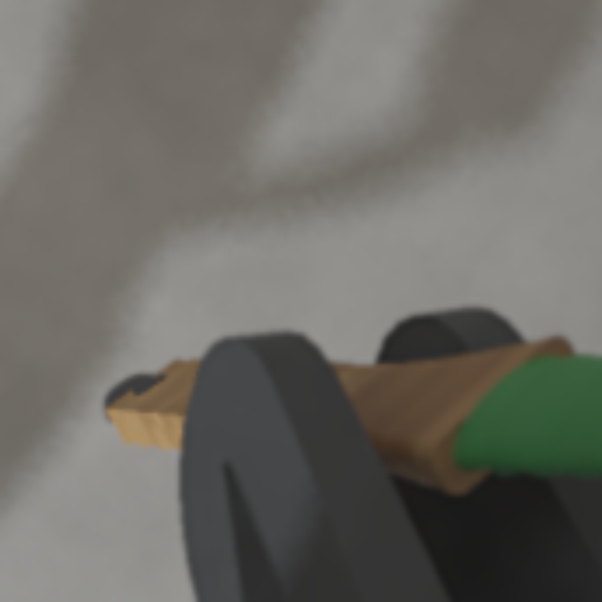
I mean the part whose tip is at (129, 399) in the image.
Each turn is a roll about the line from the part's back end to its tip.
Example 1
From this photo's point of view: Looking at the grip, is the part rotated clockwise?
No
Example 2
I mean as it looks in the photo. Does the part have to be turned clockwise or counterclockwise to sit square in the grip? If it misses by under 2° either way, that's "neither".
Clockwise
